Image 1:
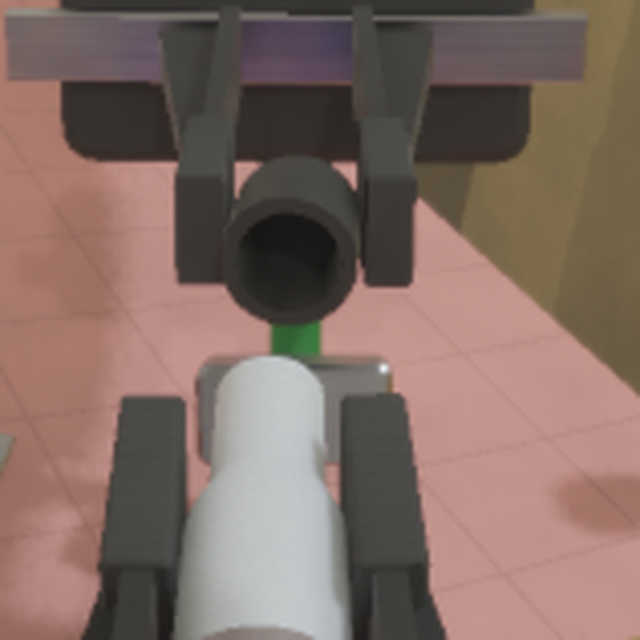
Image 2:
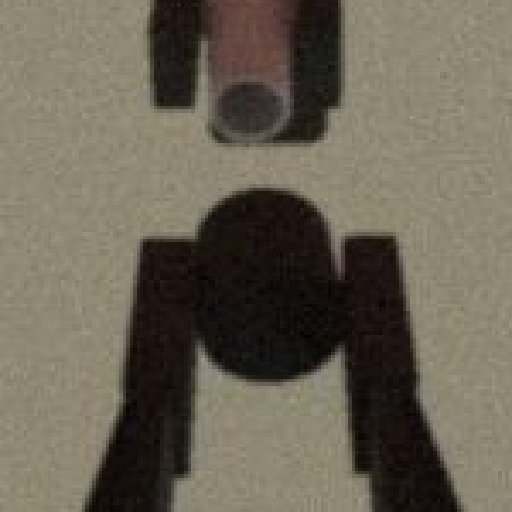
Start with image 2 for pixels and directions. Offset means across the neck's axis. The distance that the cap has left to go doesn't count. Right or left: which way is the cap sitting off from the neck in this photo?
right
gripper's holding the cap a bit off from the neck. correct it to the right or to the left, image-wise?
to the left
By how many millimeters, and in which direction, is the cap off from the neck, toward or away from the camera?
2.9 mm away from the camera
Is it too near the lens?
No
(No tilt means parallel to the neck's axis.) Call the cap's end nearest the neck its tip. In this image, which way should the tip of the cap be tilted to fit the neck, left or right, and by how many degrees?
Right, 3 degrees
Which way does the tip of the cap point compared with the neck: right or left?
Left
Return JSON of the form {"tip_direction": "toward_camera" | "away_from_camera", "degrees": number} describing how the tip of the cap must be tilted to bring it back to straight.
{"tip_direction": "toward_camera", "degrees": 9}
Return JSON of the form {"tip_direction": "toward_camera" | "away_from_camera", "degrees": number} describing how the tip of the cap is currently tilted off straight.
{"tip_direction": "away_from_camera", "degrees": 9}
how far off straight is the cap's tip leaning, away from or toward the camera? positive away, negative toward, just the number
+9°
